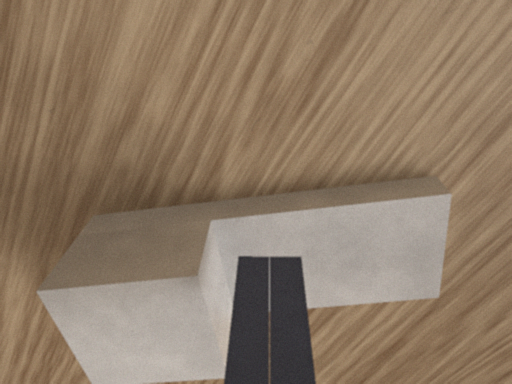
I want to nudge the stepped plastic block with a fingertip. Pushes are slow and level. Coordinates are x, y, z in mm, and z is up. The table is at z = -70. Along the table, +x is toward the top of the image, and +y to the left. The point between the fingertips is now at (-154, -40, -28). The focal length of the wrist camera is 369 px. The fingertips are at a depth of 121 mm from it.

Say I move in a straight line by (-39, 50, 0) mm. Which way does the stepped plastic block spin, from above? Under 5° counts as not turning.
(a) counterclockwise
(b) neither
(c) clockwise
a
